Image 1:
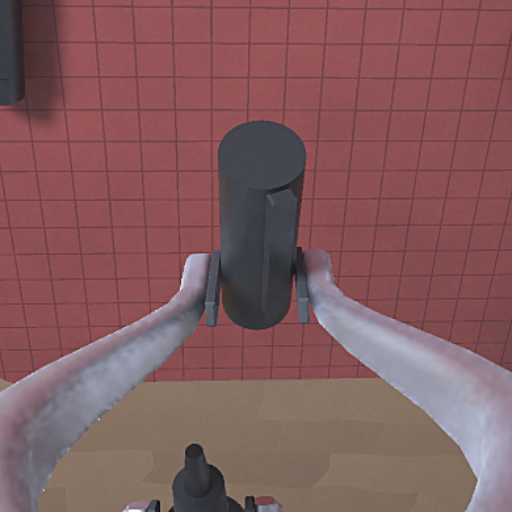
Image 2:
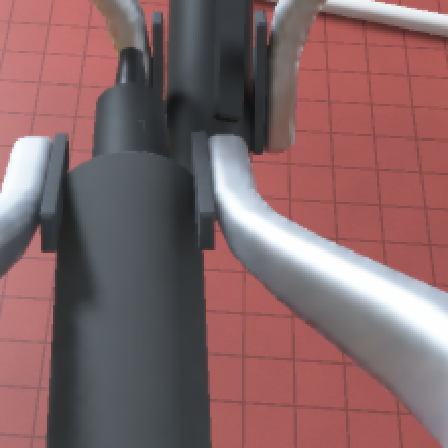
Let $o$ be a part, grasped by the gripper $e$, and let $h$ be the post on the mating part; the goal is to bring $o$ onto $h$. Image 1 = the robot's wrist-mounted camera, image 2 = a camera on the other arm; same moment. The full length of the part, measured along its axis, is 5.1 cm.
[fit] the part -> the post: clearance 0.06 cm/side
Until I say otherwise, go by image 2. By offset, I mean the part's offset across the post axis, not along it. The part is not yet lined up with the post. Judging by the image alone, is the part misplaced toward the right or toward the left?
Toward the right
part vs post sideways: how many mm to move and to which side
11.2 mm, left
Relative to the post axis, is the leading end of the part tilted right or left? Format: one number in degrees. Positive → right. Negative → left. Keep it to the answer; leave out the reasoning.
-3.5
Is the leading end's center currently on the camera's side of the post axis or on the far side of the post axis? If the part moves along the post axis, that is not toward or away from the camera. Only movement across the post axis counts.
far side
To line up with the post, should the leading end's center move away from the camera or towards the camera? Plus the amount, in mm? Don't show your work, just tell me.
towards, 37.2 mm
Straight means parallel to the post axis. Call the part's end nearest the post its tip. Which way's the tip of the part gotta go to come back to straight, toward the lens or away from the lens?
Toward
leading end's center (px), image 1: (256, 299)
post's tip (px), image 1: (194, 451)
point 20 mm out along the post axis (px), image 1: (184, 375)
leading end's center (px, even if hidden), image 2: (205, 193)
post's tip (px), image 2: (131, 54)
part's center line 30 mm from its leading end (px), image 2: (210, 32)
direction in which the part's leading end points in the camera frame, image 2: [-0.05, 0.88, -0.47]
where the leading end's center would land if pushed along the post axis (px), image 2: (206, 205)
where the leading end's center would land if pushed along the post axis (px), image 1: (256, 307)
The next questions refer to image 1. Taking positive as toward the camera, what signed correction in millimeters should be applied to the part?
+35.9 mm
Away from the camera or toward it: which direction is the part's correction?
Toward the camera.
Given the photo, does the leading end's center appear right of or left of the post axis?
right
